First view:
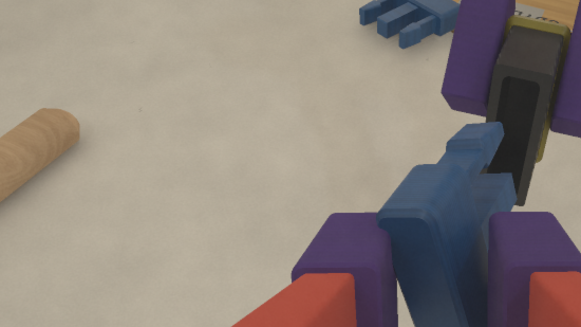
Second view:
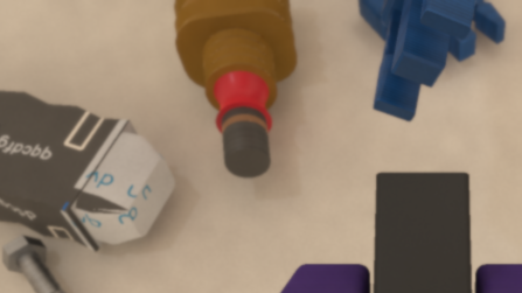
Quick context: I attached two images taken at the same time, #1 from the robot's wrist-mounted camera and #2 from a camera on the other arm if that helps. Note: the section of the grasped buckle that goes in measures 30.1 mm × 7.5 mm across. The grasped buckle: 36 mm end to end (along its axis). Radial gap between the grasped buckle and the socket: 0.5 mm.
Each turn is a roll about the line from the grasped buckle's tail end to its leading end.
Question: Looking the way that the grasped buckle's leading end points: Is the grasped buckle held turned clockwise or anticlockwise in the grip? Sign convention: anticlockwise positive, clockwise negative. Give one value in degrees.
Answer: 15.1
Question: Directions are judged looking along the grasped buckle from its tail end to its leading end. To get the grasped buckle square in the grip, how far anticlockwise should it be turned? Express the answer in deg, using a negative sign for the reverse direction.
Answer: -15.1
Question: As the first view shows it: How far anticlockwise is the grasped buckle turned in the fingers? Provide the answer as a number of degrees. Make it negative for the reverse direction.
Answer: 15.1
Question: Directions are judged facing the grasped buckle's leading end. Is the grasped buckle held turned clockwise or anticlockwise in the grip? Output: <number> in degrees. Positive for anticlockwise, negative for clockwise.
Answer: -15.1
